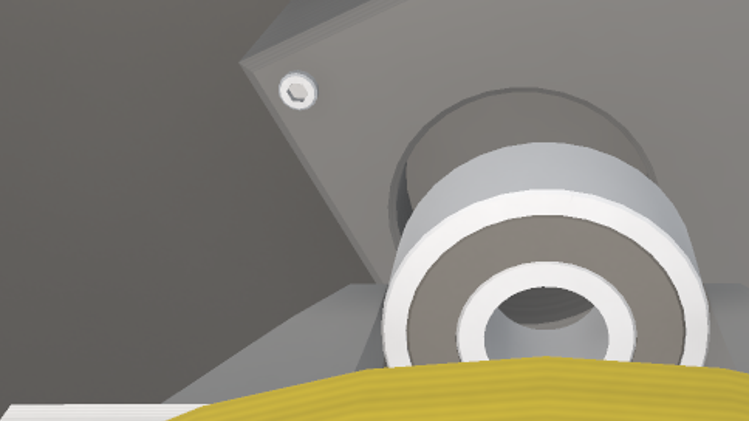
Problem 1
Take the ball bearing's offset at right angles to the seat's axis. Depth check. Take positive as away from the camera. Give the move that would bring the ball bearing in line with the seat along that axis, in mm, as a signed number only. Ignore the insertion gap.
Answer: +3
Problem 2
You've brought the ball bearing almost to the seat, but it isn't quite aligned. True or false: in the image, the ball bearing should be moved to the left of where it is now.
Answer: True
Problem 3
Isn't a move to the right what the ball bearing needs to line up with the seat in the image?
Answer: No
